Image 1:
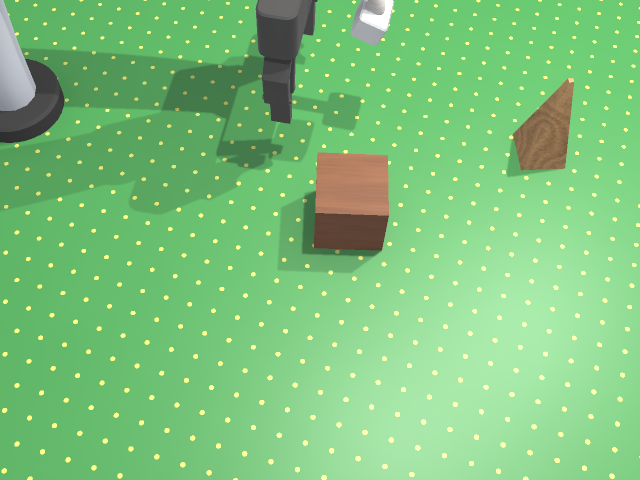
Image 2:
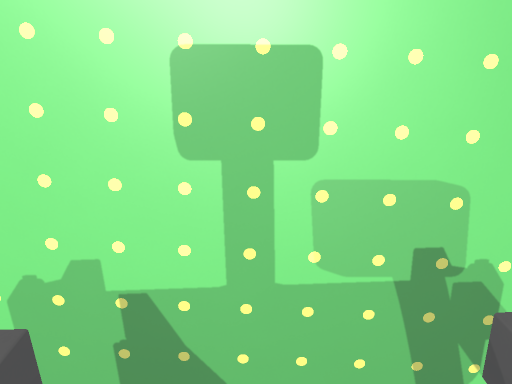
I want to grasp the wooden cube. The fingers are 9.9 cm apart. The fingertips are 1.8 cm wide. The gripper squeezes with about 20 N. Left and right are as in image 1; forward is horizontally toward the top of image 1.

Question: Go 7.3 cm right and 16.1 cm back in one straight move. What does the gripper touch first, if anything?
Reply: The wooden cube
